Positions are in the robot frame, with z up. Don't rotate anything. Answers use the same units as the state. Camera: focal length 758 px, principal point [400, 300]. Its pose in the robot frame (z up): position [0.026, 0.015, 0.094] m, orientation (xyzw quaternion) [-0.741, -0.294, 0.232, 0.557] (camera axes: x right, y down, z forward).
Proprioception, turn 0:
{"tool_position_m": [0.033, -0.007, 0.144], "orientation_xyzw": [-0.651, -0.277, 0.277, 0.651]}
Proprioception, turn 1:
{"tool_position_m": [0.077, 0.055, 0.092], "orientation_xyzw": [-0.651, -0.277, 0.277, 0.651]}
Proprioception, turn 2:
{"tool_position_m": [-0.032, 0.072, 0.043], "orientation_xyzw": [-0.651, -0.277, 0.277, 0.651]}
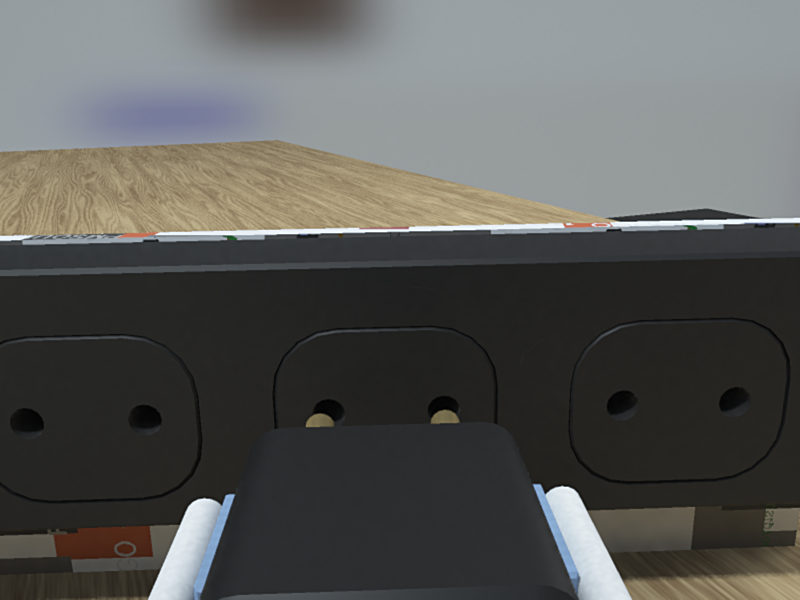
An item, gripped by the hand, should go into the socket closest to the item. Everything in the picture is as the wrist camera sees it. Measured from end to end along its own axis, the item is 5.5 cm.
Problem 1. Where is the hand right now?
[-0.032, 0.072, 0.043]
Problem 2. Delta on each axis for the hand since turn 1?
[-0.109, 0.017, -0.049]
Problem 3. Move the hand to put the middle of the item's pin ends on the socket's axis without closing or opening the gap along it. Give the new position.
[-0.032, 0.072, 0.041]
